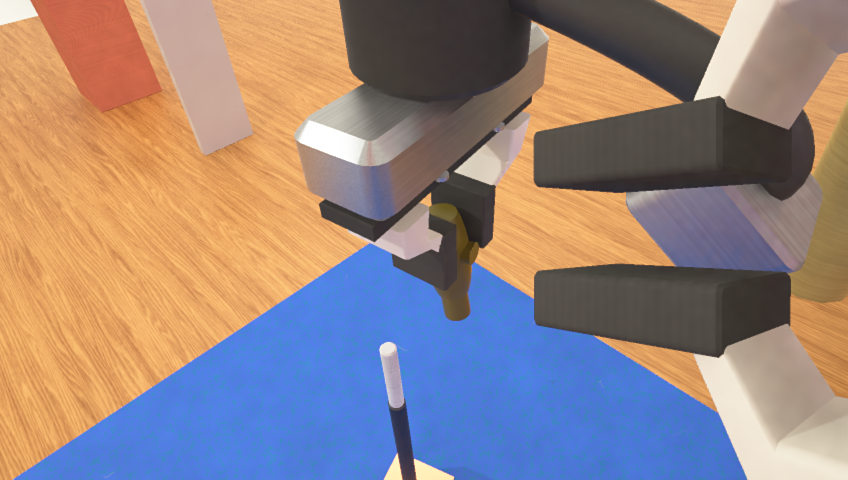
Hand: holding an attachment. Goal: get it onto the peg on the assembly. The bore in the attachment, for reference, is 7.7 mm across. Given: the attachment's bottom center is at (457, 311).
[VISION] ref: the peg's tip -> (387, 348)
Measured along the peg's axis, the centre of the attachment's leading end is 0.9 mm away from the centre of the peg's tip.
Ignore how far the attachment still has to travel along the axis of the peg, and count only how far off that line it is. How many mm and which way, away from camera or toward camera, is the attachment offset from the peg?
16 mm away from the camera.

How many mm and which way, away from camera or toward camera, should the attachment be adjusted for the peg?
16 mm toward the camera.

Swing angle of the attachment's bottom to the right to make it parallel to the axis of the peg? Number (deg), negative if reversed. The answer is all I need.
-6.7

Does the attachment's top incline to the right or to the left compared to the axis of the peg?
Left

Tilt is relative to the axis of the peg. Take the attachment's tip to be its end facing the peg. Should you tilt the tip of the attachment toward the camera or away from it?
away

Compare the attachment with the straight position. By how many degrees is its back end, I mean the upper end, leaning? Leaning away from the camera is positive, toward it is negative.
+4.6°
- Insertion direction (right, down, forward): [0.05, 0.74, 0.67]
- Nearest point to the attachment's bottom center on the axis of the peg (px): (387, 346)
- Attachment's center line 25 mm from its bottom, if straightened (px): (457, 271)
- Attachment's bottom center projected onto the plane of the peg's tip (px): (457, 313)
